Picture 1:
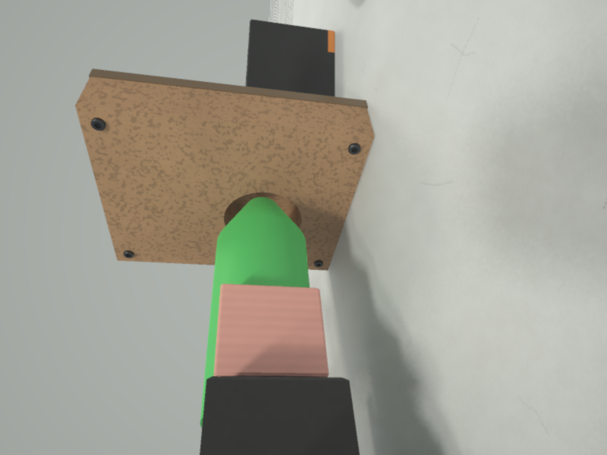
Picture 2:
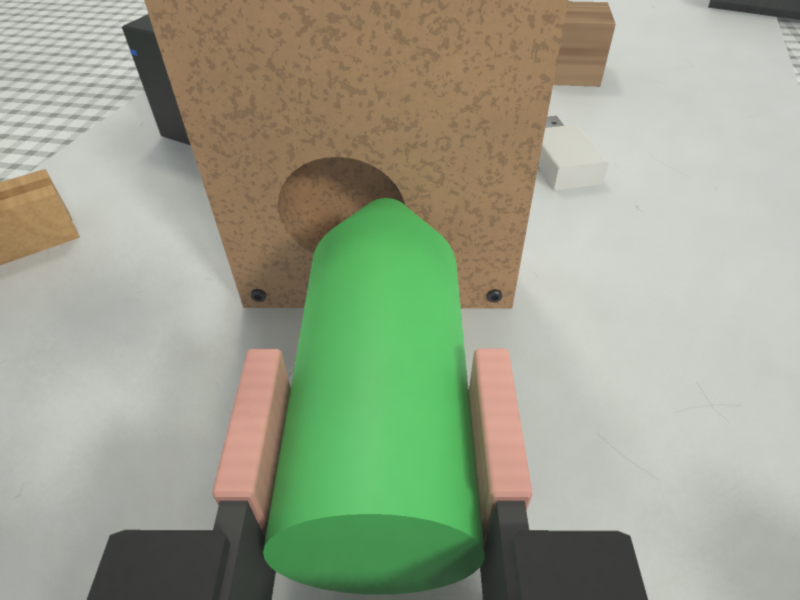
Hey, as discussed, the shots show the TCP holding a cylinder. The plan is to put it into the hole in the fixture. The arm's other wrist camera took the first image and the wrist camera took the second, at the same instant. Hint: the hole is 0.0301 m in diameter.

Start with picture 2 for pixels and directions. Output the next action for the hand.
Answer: Move the cylinder 0.0102 m to the left and 0.0029 m away from the viewer. Then push it straight in.
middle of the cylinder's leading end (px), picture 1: (261, 208)
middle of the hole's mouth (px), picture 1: (262, 220)
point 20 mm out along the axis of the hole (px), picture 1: (262, 261)
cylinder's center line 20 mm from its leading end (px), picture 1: (261, 250)
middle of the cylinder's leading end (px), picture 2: (386, 218)
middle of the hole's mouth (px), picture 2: (342, 213)
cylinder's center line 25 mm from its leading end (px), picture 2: (383, 296)
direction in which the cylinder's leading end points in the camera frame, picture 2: [0.00, -0.73, 0.69]
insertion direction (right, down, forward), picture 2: [0.02, -0.72, 0.69]
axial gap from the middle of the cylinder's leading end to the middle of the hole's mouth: 0.0039 m
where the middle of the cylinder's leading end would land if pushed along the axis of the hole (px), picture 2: (386, 208)
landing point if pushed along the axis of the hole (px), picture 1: (261, 200)

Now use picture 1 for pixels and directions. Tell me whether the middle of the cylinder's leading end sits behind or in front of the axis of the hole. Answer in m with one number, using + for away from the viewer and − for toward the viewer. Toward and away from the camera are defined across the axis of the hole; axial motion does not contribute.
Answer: -0.0106

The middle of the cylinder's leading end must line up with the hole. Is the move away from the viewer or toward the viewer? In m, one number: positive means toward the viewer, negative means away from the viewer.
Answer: -0.0106

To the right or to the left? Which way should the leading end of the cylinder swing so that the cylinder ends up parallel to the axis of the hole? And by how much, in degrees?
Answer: 0°
